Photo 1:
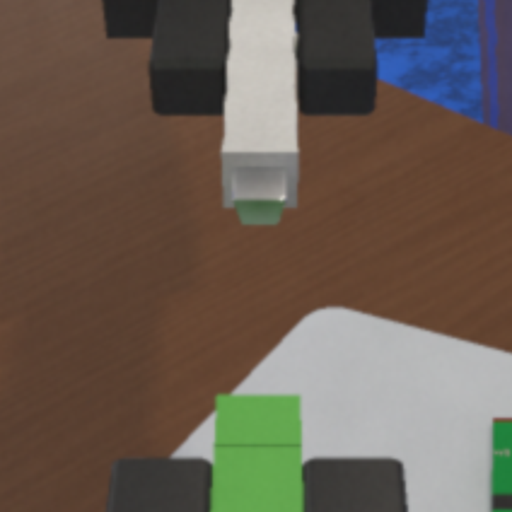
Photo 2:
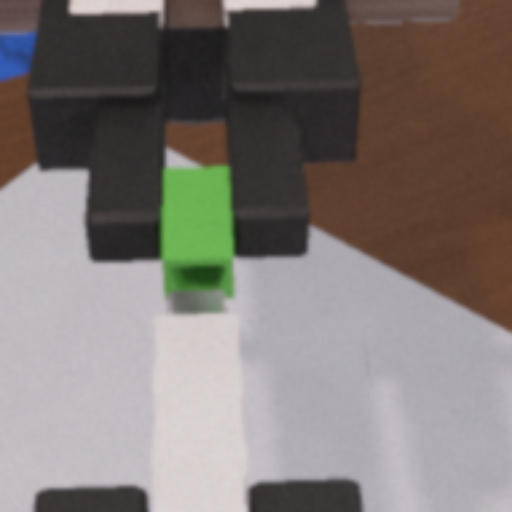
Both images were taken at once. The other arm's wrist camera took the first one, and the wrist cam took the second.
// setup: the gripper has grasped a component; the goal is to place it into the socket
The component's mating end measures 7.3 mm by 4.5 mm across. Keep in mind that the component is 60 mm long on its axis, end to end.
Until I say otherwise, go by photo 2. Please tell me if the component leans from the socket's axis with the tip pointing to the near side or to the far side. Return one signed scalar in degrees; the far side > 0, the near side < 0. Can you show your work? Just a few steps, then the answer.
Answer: If it were straight, the component would be seen about 40° from end-on
It's seen about 41° from end-on
Its rear end leans 41 - 40 = 1° to the far side, so its tip points to the near side
So: -1
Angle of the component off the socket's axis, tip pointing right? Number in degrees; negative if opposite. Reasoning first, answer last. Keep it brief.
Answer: Tip at [197, 303]
30 mm back along its center line: [200, 478]
If it were straight, that would be at [199, 478]
The difference has a component of 0.2 px right
At about 8.96 px/mm, that's 0.2 / 8.96 = 0.0 mm
Its rear end leans asin(0.0 / 30) = 0° that way
So: 0
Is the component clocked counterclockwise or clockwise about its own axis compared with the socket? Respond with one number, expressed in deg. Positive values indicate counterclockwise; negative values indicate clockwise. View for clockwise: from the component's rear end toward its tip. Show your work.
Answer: Across its tip, its midline runs from [169, 304] to [225, 302]
Matched to the socket, that would run from [169, 304] to [225, 302]
So it's rolled about 0°
So: 0
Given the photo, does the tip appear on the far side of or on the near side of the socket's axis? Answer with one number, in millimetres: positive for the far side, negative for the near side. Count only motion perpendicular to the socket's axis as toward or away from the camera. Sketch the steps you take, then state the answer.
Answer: Photo 2: tip at [197, 303], socket at [198, 279]
Photo 1: tip at [259, 212], socket at [259, 416]
Let g be the gap along the axis, d the offset away from photo 2's camera, and s the offset to the right in photo 2
s ≈ -0.3 mm
In photo 2 it looks 3.0 mm out along the axis: 0.63 g + 0.77 d = 3.0
In photo 1 it looks 27.3 mm out along the axis: 0.73 g - 0.69 d - 0.03 s = 27.3
Solving: g = 23.2 mm, d = -15.1 mm
So: -15.1
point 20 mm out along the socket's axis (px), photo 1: [260, 313]
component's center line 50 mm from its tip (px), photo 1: [262, 30]
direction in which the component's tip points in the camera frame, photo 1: [0.00, 0.73, -0.68]
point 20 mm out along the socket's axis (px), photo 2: [200, 371]
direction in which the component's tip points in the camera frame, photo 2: [-0.03, -0.71, 0.70]
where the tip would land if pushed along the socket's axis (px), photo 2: [195, 196]
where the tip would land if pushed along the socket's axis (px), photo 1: [257, 329]
